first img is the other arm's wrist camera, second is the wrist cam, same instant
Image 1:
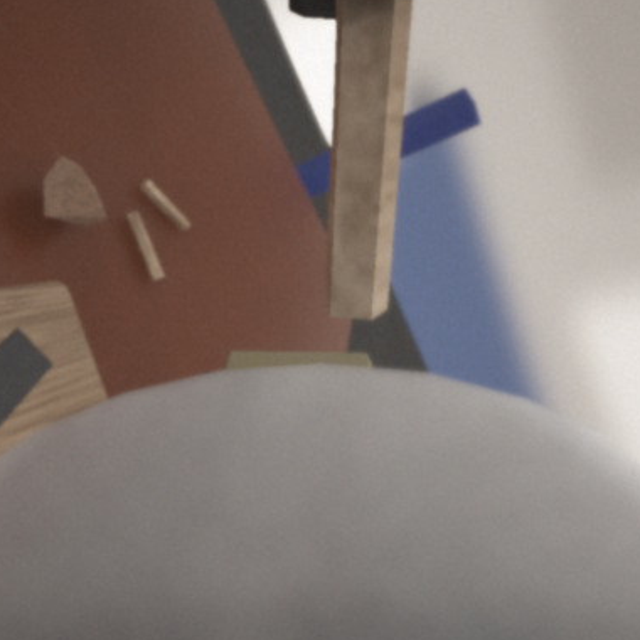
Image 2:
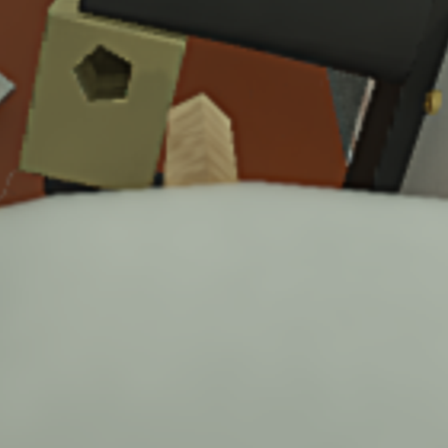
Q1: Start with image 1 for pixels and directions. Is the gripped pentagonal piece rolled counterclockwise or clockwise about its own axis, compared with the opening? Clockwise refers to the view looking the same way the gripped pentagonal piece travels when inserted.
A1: Clockwise
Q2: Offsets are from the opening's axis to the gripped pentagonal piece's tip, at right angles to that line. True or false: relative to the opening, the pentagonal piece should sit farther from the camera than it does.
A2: True
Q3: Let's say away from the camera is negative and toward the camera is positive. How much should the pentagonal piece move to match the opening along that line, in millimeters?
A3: -17.3 mm
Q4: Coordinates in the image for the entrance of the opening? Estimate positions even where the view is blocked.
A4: (329, 374)
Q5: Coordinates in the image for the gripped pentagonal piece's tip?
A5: (354, 309)
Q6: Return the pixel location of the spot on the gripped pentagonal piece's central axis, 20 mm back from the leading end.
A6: (361, 181)
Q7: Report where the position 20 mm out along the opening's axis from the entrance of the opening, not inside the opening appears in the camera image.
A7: (333, 283)
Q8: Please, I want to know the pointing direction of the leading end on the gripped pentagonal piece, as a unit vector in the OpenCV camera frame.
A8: [-0.01, 0.94, 0.33]
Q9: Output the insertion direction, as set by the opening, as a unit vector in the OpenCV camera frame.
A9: [-0.01, 0.94, 0.33]
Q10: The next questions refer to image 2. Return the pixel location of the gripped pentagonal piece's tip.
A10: (197, 123)
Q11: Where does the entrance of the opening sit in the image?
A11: (103, 76)
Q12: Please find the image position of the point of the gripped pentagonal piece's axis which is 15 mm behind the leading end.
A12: (198, 156)
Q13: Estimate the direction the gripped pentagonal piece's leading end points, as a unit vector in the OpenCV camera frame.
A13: [0.00, -0.31, 0.95]
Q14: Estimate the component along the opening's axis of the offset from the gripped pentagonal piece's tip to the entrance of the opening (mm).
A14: 20.2 mm
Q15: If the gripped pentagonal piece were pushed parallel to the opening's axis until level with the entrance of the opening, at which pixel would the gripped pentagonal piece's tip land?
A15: (196, 87)
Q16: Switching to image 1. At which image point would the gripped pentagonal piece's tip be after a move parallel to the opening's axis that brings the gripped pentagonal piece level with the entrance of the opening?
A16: (347, 418)
